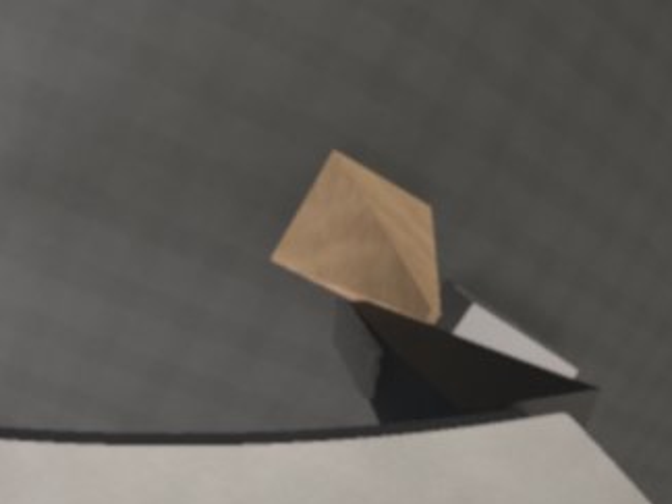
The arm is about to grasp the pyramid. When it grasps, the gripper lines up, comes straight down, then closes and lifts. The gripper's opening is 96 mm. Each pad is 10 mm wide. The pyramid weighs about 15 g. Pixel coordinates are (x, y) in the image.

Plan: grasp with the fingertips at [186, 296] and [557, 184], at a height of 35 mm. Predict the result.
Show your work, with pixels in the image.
Way in: clear.
The fingers overlap it by 9 mm from their tips.
They meet a corner or a slope.
That's too steep for friction to hold.
Answer: It slips out as the fingers close.
